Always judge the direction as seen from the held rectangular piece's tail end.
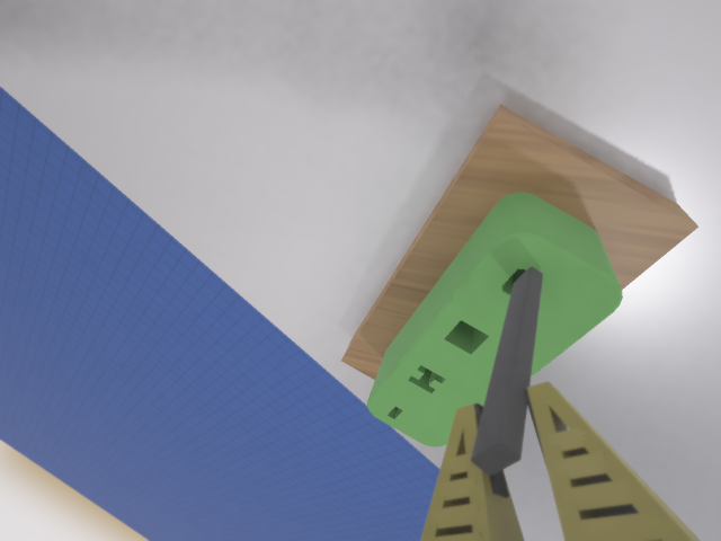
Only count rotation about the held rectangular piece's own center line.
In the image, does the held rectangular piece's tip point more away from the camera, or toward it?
Away

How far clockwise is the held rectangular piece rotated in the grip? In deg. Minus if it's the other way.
-24
